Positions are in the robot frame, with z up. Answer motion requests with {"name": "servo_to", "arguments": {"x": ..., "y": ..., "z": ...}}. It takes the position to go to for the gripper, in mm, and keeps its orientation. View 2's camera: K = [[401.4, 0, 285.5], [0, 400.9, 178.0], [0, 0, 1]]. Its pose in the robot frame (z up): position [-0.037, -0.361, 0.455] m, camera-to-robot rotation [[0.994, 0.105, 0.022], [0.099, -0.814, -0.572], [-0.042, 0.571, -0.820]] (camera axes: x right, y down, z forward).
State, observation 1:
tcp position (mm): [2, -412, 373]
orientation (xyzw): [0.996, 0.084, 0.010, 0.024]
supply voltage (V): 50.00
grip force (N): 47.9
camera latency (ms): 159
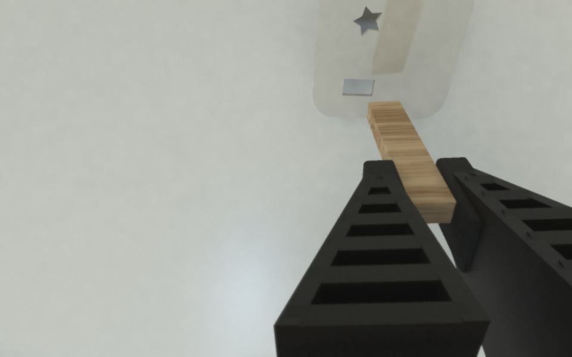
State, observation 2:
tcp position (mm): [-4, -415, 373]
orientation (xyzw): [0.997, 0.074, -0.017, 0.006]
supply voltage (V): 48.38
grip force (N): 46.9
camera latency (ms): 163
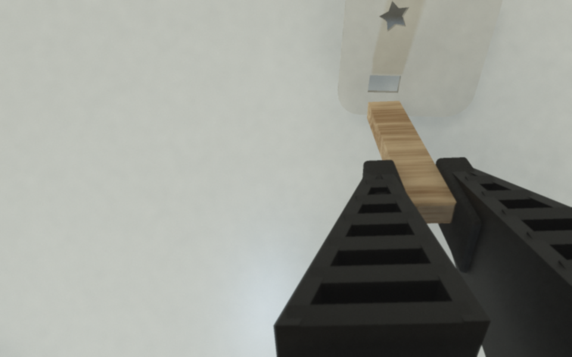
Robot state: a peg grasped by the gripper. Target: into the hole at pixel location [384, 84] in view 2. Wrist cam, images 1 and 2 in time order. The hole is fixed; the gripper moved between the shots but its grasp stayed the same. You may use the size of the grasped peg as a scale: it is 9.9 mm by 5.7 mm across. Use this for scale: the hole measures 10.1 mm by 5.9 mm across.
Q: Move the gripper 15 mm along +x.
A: {"name": "servo_to", "arguments": {"x": 11, "y": -415, "z": 373}}
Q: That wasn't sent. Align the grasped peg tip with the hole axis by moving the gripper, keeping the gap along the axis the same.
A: {"name": "servo_to", "arguments": {"x": -4, "y": -410, "z": 373}}
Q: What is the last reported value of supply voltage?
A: 48.38 V
